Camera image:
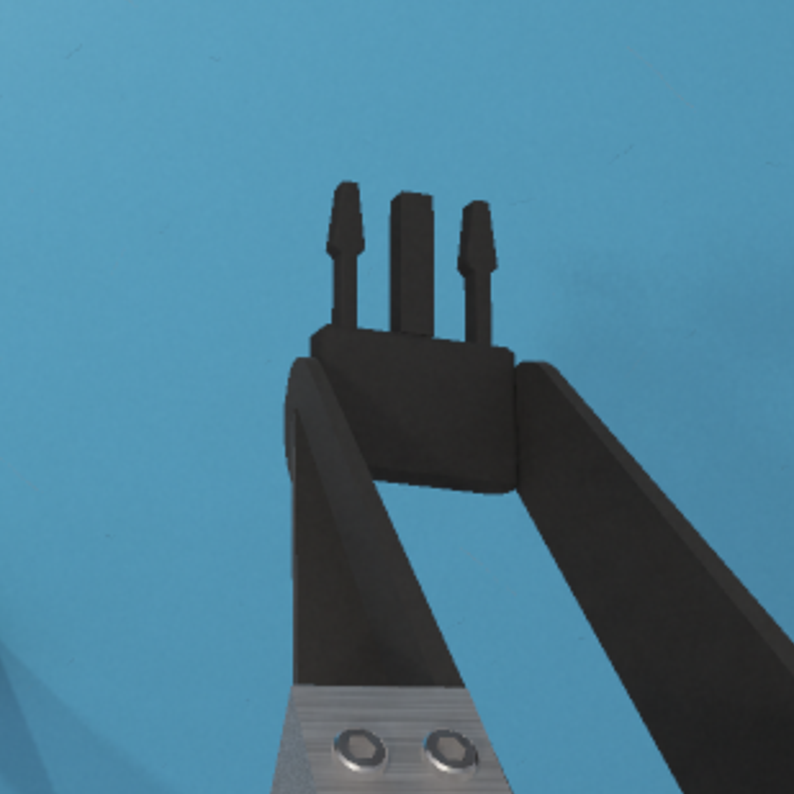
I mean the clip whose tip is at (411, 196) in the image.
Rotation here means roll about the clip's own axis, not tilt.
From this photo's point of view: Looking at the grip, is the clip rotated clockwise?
Yes
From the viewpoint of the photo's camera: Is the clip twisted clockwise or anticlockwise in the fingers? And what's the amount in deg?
Clockwise, 6°
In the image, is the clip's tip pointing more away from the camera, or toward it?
Away
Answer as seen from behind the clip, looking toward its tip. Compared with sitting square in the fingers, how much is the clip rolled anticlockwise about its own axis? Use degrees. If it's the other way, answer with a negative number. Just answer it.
-6
